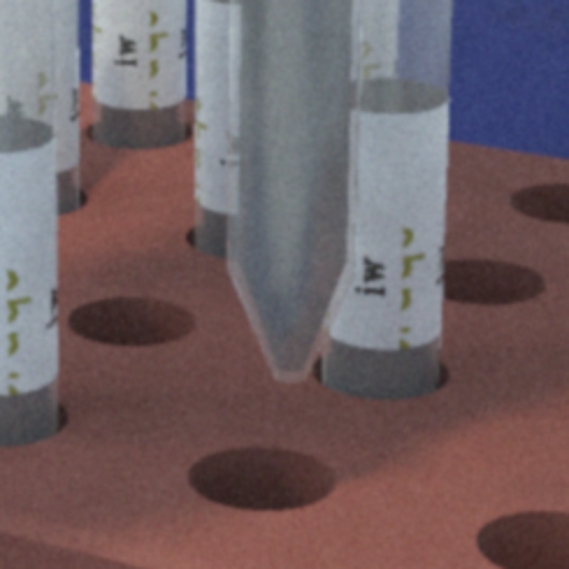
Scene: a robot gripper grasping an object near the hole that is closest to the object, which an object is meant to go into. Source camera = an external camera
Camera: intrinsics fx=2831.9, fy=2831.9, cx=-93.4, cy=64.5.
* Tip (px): (290, 377)
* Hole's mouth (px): (261, 478)
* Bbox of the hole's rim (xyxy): [187, 447, 336, 510]
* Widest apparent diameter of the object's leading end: 32 px
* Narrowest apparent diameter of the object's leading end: 11 px
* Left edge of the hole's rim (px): (187, 475)
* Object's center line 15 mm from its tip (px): (293, 186)
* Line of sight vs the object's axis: 70.1°
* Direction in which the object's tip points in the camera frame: [0.02, 0.97, 0.24]
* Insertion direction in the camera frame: [0.02, 0.96, 0.29]
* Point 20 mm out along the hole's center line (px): (265, 234)
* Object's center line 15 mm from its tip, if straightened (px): (293, 189)
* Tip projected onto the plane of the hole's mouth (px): (288, 488)
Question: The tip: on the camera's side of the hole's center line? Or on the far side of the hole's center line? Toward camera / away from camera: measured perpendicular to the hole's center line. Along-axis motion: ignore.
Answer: Camera's side
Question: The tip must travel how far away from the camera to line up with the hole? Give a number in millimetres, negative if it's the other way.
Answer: 1.7
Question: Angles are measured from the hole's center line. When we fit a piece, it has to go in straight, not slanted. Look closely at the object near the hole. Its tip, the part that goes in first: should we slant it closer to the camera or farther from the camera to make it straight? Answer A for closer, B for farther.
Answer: B
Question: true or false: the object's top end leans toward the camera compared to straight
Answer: false
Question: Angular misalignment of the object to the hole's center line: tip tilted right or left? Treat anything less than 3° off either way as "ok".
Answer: ok
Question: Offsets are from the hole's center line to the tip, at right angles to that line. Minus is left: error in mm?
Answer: 2.0 mm
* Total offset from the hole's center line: 2.6 mm
